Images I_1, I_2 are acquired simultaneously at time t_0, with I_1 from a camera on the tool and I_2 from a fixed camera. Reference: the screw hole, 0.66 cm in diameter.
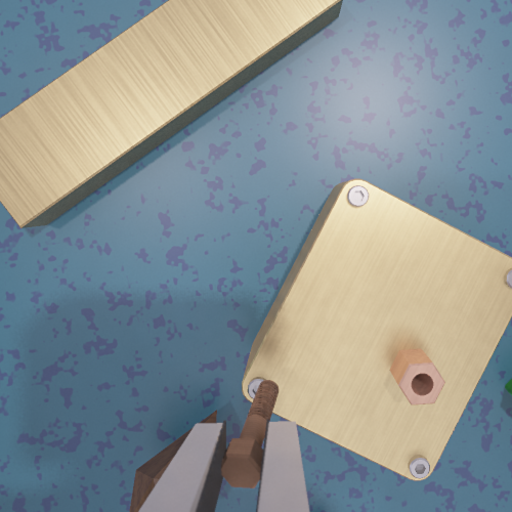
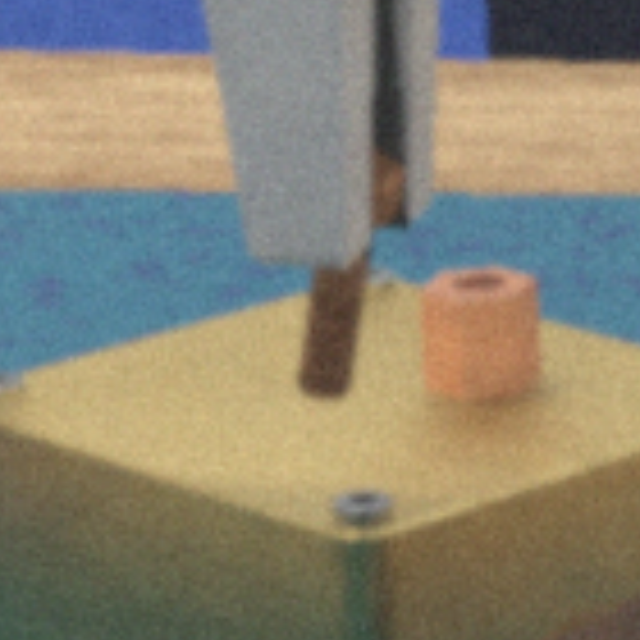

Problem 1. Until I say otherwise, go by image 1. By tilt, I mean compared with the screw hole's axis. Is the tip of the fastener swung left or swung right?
It's swung right.
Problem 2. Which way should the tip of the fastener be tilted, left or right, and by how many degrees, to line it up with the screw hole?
Left, 14.5 degrees
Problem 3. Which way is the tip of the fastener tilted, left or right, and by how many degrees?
Right, 14.5 degrees
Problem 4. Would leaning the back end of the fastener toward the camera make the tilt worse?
No
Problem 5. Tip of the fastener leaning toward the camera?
Yes
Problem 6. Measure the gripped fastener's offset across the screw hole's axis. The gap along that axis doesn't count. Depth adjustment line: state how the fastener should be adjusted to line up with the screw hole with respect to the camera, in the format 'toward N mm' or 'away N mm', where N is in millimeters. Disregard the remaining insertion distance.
away 12.5 mm
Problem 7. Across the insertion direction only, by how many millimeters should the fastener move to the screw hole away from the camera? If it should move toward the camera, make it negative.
+12.5 mm
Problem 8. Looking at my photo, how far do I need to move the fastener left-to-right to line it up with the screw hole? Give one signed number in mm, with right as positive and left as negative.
+42.2 mm
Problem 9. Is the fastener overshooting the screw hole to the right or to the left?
left
